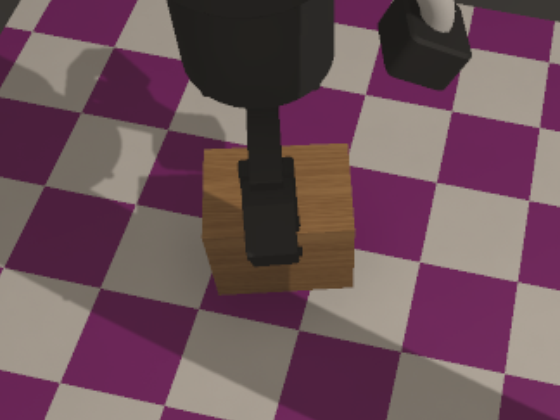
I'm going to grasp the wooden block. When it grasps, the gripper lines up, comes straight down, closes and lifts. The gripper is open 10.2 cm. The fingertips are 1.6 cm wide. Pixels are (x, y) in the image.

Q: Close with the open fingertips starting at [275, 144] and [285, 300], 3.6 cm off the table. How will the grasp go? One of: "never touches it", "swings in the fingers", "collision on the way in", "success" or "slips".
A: success
